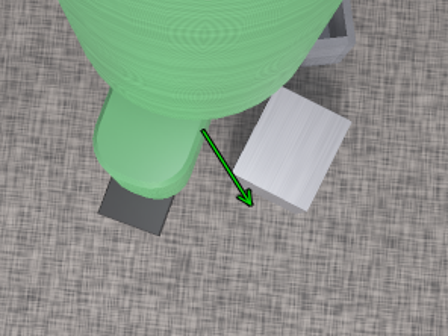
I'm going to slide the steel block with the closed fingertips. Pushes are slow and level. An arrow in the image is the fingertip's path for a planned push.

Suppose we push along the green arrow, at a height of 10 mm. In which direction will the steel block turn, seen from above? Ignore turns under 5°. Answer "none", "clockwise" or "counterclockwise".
counterclockwise
